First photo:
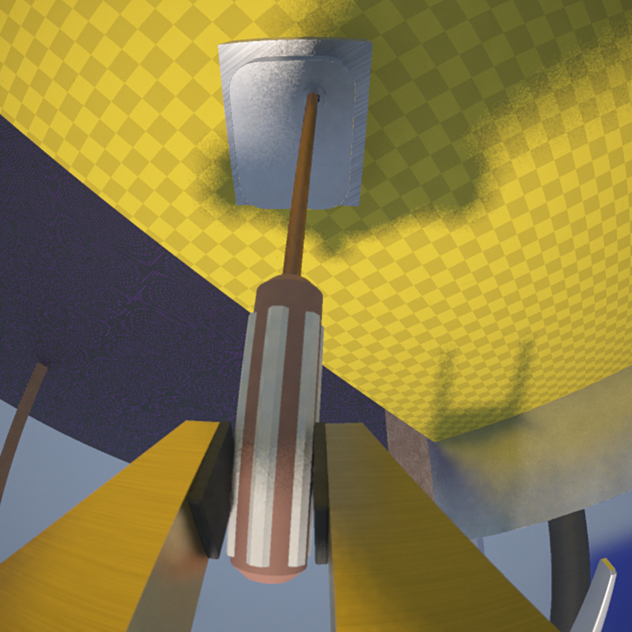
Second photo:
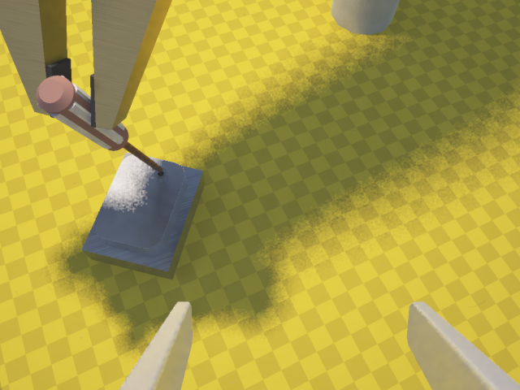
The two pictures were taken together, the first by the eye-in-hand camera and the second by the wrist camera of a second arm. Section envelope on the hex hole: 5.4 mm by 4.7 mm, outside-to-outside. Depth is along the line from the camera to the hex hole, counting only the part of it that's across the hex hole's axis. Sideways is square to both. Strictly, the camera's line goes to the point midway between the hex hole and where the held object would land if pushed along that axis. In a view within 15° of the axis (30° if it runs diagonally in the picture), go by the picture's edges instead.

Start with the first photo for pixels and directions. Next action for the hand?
Swing the held hex driver's rear end 2 degrees to the right and 18 degrees toward the top of the picture, pivoting on its tip. Shift the held hex driver 1.4 mm toward the bottom of the picture. Then slide it straight in.

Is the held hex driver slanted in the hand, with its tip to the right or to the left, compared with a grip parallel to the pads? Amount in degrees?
4 degrees right
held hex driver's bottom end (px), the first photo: (312, 96)
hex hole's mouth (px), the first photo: (313, 98)
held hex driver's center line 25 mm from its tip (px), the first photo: (307, 133)
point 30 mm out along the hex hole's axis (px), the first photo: (311, 118)
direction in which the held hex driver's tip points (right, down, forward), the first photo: [0.06, -0.92, 0.38]
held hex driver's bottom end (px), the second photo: (160, 169)
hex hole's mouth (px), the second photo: (160, 173)
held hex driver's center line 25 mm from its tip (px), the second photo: (149, 162)
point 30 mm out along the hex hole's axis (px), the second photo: (153, 152)
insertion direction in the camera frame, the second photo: [-0.05, 0.44, 0.90]
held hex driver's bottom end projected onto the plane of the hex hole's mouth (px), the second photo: (160, 171)
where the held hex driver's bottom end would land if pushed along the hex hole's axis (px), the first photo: (312, 95)

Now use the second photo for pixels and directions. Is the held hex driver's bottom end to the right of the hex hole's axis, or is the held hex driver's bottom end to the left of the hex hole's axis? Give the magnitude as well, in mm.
0.5 mm right

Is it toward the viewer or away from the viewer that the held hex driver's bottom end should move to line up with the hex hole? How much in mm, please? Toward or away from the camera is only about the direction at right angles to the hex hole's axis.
1.3 mm toward

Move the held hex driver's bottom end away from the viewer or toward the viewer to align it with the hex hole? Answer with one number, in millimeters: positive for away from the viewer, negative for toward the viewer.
-1.3
